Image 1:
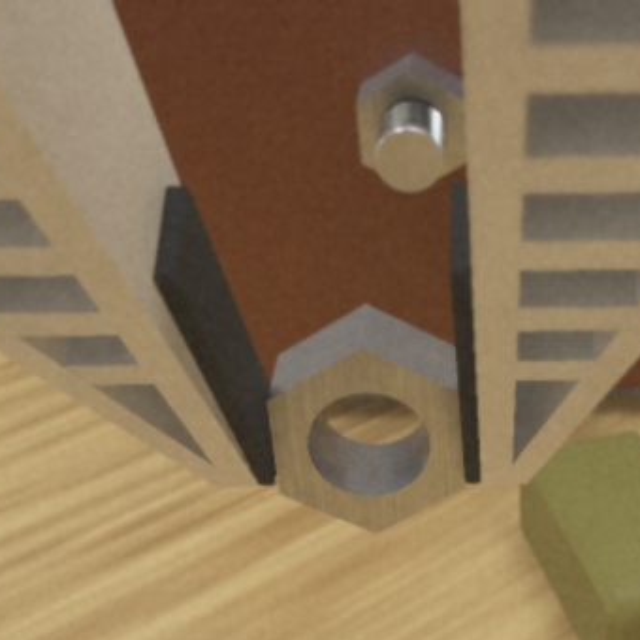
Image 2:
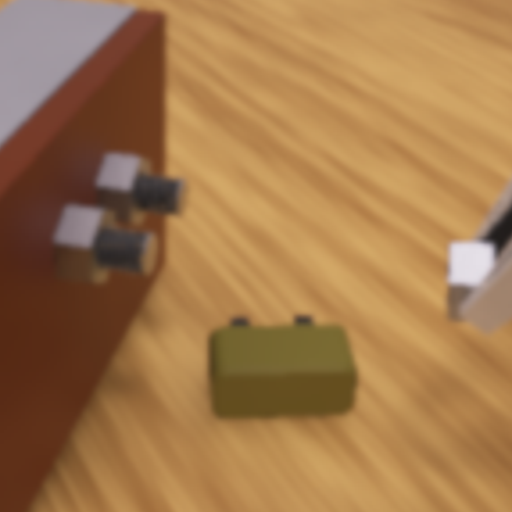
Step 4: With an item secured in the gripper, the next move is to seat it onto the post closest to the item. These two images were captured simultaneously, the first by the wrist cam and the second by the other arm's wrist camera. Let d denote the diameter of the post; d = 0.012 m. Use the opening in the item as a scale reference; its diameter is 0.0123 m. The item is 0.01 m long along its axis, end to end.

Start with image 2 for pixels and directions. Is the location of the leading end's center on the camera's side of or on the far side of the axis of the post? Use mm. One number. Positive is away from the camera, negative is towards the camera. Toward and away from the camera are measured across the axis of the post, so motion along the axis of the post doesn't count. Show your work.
Image 2: leading end at (447, 281), post at (151, 254)
Image 1: leading end at (373, 396), post at (408, 161)
Let g be the gap along the axis, d the offset away from image 2's camera, and s the offset downward in image 2
s ≈ -4.5 mm
In image 2 it looks 74.1 mm out along the axis: 0.97 g + 0.26 d = 74.1
In image 1 it looks -0.1 mm across the axis (right is positive): 0.93 d - 0.37 s = -0.1
Solving: g = 76.9 mm, d = -1.9 mm
Final answer: -1.9
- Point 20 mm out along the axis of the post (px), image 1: (401, 212)
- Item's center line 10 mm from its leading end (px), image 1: (369, 444)
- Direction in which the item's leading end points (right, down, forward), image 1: [-0.04, -0.54, 0.84]
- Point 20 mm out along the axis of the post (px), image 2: (225, 265)
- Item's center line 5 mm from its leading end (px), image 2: (468, 282)
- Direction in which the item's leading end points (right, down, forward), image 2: [-0.99, -0.05, 0.15]
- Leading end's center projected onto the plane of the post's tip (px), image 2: (151, 237)
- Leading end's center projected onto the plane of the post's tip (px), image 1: (411, 133)
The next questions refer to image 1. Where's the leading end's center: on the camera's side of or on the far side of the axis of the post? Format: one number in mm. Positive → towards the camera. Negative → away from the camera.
4.9
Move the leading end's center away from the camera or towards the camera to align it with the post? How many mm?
Away, 4.9 mm
